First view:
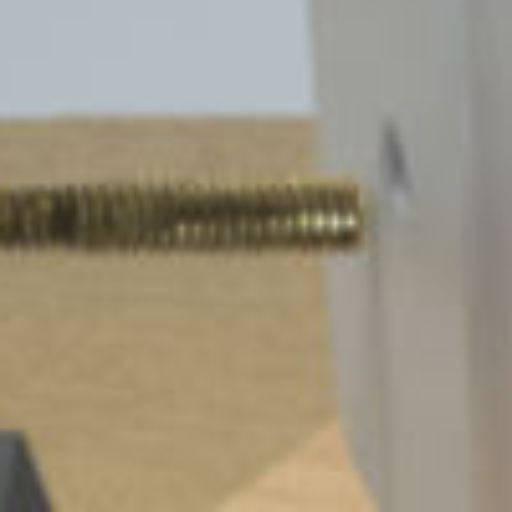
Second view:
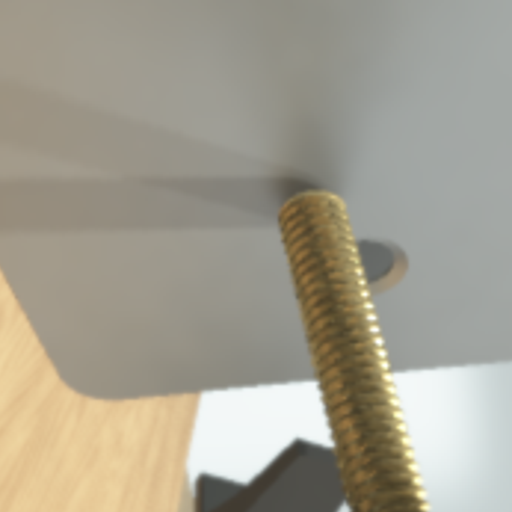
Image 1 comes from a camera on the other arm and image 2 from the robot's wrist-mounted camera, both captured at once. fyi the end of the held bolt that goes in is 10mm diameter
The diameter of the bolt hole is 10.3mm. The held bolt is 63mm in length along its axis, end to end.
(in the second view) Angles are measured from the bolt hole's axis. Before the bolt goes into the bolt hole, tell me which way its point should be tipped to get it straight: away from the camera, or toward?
Away
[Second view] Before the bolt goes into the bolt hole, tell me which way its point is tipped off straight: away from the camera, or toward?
Toward
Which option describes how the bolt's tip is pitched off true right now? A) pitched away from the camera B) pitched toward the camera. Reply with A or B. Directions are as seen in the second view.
B
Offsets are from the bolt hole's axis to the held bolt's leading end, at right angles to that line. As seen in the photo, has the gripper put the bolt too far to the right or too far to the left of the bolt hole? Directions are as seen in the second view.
It has put it too far to the left.
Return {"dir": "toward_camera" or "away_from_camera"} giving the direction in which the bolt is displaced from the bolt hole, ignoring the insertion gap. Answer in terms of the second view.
{"dir": "toward_camera"}
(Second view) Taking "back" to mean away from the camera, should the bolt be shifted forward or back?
back
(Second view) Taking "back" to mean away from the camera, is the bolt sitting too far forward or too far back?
too far forward
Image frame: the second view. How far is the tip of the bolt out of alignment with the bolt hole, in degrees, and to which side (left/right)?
7 degrees, left
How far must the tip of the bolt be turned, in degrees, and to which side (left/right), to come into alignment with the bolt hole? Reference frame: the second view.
7 degrees, right
